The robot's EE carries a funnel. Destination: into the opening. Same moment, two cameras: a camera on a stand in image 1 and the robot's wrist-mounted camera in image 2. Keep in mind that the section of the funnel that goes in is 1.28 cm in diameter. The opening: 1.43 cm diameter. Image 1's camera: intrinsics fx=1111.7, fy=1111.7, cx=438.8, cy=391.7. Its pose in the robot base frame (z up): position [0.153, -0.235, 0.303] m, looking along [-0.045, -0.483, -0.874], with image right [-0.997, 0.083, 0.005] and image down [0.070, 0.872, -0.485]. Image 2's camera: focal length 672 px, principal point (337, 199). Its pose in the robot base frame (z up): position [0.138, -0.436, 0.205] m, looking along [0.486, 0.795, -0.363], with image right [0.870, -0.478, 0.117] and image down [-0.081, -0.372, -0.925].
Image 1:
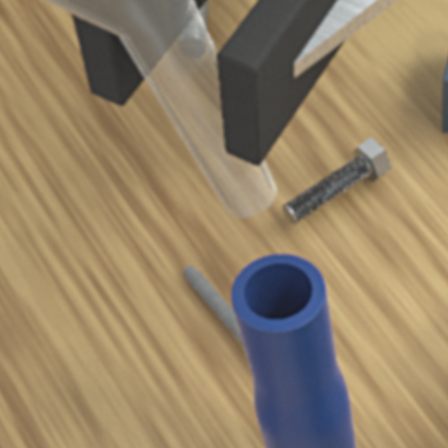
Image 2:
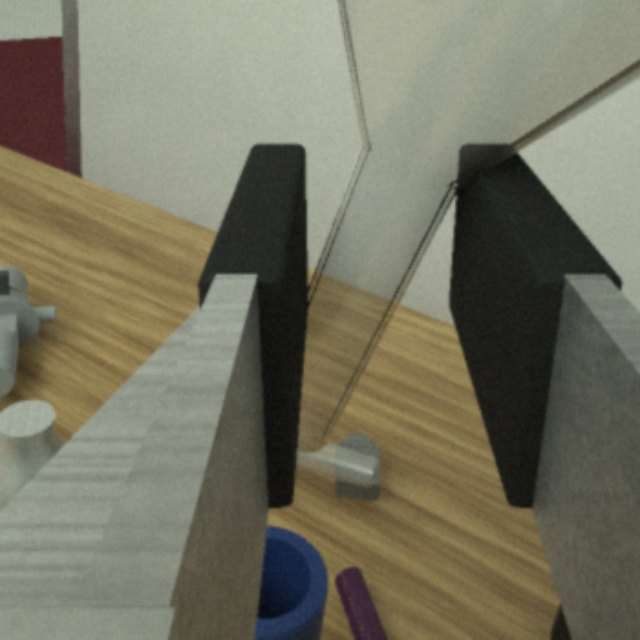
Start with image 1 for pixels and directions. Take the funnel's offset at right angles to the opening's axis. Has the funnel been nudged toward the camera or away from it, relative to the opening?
Away from it
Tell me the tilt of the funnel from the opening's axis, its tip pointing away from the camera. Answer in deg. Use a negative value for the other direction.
-9
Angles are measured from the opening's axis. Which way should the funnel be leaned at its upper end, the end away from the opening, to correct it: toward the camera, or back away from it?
Toward the camera
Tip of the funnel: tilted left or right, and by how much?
Right by 12°
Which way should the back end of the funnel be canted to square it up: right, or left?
It should be canted right.
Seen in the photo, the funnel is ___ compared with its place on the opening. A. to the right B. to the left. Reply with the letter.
B
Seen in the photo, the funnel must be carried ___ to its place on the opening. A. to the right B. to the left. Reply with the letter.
A
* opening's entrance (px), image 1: (278, 291)
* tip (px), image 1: (250, 196)
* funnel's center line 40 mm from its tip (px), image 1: (157, 19)
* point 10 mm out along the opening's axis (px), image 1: (272, 263)
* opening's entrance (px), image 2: (266, 575)
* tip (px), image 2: (295, 425)
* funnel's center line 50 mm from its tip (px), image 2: (440, 98)
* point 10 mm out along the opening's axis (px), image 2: (271, 528)
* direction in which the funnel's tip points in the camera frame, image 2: [-0.36, 0.87, 0.33]
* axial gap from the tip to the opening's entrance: 29.8 mm
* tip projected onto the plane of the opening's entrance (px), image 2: (277, 576)
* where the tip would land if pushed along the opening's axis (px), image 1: (270, 288)
